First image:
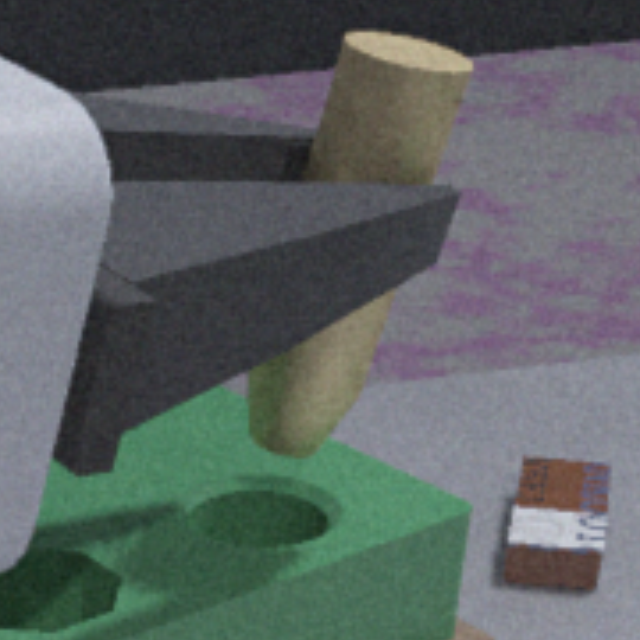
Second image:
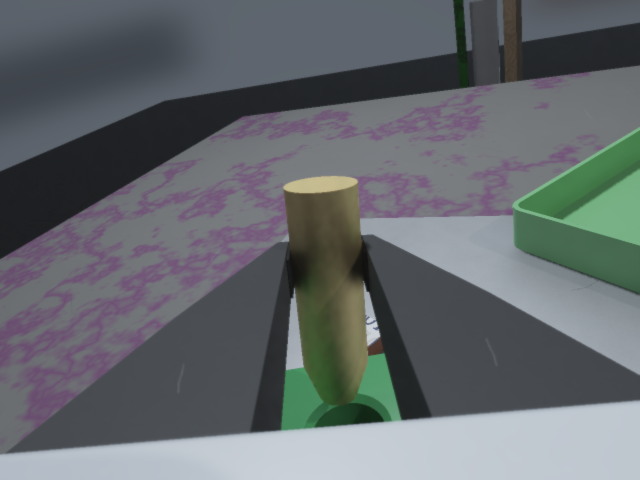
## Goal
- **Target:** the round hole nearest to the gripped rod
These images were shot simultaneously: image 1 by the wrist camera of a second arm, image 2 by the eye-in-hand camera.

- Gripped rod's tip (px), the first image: (283, 442)
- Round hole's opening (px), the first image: (258, 509)
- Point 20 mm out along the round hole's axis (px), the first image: (266, 392)
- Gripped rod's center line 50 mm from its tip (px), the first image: (385, 125)
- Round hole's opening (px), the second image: (347, 429)
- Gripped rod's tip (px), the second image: (338, 392)
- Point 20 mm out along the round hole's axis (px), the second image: (332, 380)
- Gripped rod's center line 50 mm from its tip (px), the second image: (323, 224)
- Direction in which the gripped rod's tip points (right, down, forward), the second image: [0.08, 0.94, 0.32]
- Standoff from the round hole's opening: 1.04 cm
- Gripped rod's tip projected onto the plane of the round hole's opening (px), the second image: (345, 417)
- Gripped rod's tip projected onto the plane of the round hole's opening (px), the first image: (278, 501)

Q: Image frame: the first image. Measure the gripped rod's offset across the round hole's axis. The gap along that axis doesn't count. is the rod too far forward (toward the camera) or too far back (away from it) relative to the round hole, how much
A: too far back, 3.1 mm

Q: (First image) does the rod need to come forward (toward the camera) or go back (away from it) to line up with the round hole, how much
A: forward, 3.1 mm

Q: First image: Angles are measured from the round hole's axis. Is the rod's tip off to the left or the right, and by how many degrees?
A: The left, 12.6°

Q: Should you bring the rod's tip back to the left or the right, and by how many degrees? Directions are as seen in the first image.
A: The right, 12.6°

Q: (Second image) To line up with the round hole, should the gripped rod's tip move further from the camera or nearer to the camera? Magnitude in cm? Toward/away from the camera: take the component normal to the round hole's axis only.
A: Nearer, 0.43 cm

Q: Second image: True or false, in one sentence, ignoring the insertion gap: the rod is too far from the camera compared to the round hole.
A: True, it is too far from the camera.
